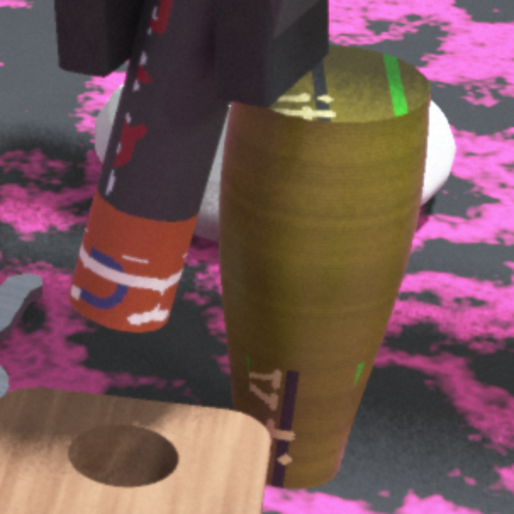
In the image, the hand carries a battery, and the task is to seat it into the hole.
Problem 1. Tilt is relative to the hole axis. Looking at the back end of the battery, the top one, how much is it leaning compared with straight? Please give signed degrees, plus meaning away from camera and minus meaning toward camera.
+4°
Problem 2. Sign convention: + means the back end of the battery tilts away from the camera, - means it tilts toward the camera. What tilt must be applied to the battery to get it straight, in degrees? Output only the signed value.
-4
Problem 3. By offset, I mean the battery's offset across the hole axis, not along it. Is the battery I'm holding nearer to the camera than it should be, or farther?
It's farther than it should be.
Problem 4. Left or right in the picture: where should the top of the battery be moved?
Left
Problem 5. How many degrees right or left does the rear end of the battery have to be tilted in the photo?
11° left.
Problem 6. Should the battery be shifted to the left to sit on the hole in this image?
No
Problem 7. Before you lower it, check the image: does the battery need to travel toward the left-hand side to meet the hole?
No
